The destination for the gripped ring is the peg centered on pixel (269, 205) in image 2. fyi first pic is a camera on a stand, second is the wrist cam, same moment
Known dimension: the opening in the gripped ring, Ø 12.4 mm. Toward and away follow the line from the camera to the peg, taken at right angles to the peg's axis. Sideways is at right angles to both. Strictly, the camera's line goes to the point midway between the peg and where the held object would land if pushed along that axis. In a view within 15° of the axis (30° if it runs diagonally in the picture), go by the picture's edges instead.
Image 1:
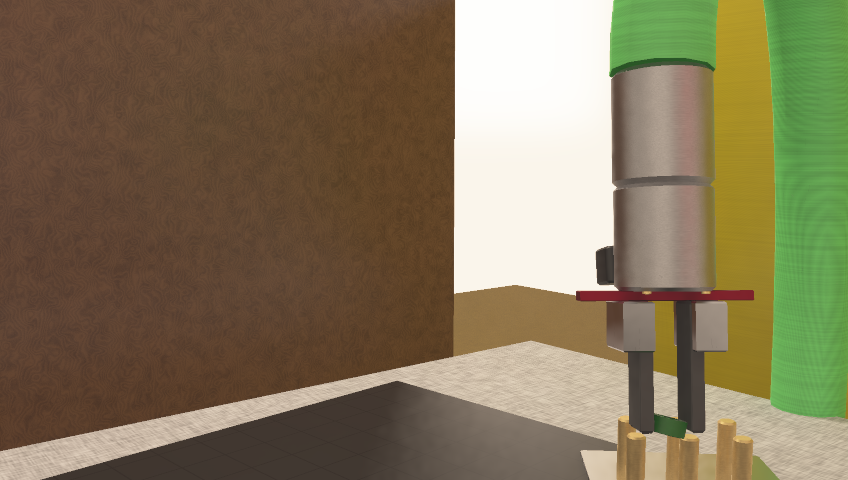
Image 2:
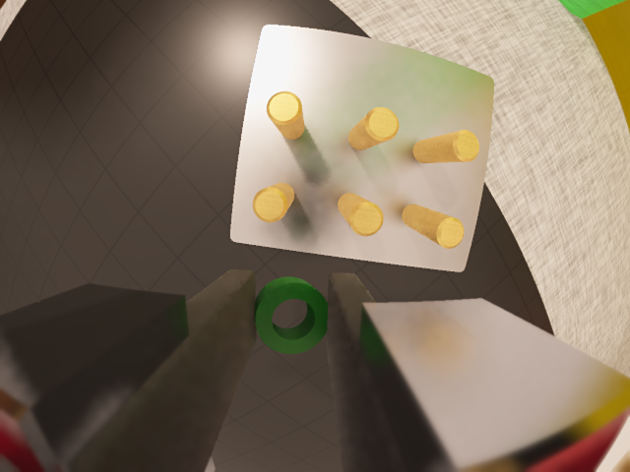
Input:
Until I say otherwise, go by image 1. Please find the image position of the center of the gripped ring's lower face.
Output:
(665, 433)
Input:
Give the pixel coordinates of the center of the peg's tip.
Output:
(636, 434)
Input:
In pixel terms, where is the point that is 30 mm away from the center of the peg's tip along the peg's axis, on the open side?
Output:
(637, 388)
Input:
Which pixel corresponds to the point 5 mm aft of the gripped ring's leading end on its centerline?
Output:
(667, 425)
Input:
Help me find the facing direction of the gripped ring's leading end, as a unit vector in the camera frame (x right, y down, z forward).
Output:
[-0.23, 0.97, -0.09]
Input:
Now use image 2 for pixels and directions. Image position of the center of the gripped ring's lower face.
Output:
(287, 310)
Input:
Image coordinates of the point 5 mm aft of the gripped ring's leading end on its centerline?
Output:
(290, 314)
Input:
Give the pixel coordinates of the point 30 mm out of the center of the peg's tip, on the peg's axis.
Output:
(250, 221)
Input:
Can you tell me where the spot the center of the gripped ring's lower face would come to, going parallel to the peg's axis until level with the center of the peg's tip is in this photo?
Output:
(290, 294)
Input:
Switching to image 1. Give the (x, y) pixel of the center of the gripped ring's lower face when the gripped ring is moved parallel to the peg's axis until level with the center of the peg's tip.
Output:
(664, 453)
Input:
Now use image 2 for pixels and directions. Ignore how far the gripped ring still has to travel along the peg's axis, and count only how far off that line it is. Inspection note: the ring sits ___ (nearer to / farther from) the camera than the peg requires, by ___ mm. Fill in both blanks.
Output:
Farther from, 27 mm
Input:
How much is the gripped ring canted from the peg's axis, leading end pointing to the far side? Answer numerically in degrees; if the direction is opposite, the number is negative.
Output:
15
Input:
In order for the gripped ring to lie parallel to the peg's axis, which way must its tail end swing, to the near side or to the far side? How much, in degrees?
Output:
Far side, 15°
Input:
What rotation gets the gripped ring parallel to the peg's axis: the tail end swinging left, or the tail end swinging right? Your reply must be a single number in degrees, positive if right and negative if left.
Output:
-10
